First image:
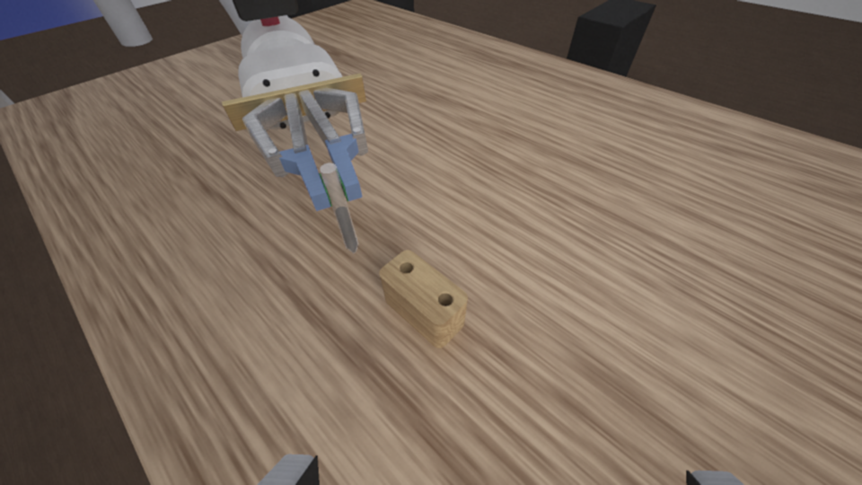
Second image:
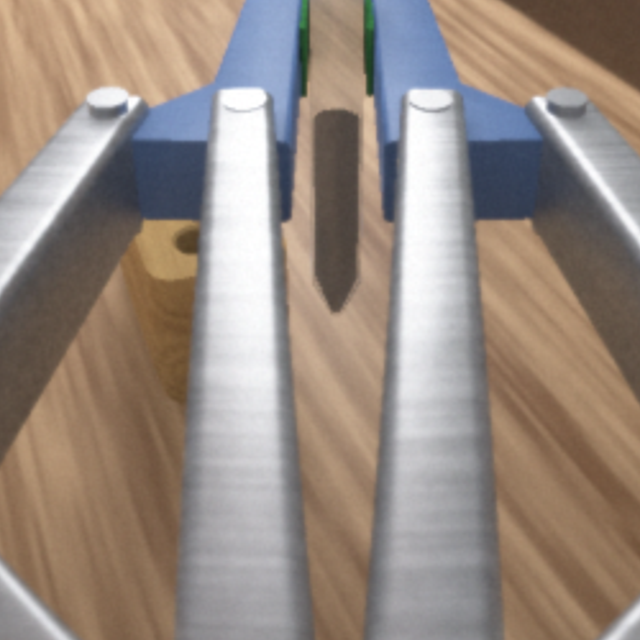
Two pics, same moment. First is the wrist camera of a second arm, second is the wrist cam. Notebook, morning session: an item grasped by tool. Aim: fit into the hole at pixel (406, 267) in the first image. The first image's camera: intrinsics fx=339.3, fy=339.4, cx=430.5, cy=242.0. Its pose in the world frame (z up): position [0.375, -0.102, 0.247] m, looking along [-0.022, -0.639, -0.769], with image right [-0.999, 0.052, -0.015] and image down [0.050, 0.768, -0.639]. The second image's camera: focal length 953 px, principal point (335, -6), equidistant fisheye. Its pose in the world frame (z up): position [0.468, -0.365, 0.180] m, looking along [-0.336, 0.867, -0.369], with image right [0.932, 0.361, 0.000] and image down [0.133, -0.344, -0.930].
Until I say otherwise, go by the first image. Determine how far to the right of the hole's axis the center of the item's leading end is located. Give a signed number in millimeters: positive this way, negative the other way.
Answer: -31.0
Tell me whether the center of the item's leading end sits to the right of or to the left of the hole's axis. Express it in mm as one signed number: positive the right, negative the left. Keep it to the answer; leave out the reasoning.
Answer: -31.0
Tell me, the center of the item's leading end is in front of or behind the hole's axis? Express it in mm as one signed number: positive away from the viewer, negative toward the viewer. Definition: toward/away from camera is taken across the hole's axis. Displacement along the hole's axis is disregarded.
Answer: +19.8
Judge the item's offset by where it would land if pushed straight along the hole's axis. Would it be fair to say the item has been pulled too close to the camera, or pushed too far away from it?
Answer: pushed
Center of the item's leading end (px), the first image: (354, 252)
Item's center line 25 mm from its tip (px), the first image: (346, 227)
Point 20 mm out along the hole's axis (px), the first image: (403, 248)
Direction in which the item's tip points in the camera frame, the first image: [0.02, 0.64, 0.77]
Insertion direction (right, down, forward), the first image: [0.02, 0.64, 0.77]
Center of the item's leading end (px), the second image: (336, 312)
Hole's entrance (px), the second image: (197, 239)
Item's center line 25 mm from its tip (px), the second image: (336, 195)
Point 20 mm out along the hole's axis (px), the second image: (189, 154)
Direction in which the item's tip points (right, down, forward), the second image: [0.00, 0.93, 0.37]
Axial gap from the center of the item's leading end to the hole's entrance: 2.3 mm
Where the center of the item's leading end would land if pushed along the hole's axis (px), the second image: (336, 322)
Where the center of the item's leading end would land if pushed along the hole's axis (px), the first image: (354, 254)
